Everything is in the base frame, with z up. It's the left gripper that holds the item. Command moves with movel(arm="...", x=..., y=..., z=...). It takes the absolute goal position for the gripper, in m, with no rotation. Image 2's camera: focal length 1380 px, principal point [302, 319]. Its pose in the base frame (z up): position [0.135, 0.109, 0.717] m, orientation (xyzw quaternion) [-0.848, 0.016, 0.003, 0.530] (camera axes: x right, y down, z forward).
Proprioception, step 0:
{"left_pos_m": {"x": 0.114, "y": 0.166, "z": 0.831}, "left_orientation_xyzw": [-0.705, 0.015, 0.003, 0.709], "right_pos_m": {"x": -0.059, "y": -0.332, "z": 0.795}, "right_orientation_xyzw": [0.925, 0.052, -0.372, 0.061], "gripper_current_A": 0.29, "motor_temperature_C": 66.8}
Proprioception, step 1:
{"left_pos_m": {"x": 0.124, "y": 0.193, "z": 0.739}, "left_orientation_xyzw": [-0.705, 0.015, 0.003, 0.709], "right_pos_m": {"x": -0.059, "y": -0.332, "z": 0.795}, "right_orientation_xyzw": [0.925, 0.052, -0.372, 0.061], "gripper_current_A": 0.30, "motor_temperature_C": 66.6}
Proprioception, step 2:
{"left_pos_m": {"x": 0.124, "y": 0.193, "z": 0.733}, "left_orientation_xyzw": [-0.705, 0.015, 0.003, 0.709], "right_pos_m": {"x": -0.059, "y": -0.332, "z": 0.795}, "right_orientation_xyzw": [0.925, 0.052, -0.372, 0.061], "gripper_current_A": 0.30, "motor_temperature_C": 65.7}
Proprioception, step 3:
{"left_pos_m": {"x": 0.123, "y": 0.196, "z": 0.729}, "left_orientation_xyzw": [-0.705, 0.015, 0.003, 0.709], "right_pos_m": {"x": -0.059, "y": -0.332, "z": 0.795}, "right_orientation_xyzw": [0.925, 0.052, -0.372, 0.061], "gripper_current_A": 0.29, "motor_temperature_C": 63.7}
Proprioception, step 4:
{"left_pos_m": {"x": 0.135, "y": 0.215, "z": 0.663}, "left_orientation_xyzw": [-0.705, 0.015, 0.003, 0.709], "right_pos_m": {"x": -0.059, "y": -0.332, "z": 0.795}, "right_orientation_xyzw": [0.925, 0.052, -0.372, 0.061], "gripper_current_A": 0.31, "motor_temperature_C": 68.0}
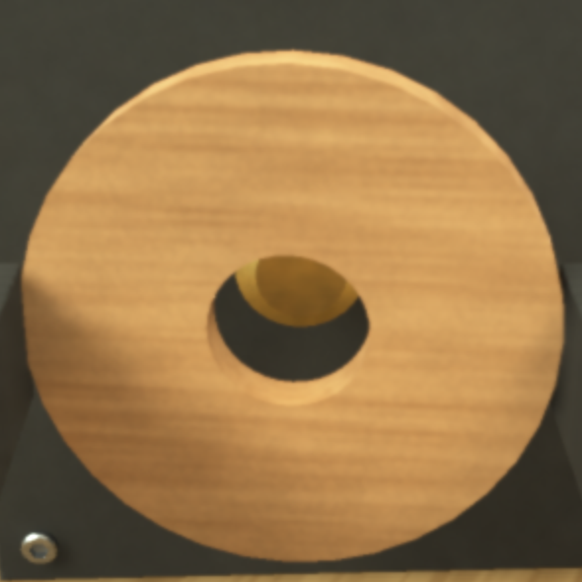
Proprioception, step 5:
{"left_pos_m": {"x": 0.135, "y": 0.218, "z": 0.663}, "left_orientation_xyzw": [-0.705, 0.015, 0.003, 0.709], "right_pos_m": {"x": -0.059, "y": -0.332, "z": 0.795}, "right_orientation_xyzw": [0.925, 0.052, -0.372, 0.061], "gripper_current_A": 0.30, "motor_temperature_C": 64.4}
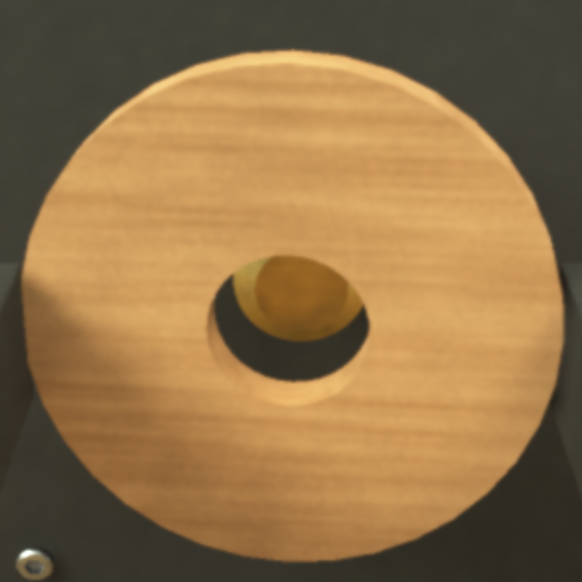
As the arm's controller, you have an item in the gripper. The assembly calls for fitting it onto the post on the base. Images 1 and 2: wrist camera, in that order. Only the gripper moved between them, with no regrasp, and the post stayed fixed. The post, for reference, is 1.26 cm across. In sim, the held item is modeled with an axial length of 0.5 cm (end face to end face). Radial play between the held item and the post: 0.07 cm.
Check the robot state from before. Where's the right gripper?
{"x": -0.059, "y": -0.332, "z": 0.795}
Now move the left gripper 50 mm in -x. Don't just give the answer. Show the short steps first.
Now at {"x": 0.135, "y": 0.218, "z": 0.663}
Move by {"x": -0.050, "y": 0.000, "z": 0.000}
x: 0.135 - 0.050 = 0.085
y: 0.218 + 0.000 = 0.218
z: 0.663 + 0.000 = 0.663
Final answer: movel(arm="left", x=0.085, y=0.218, z=0.663)
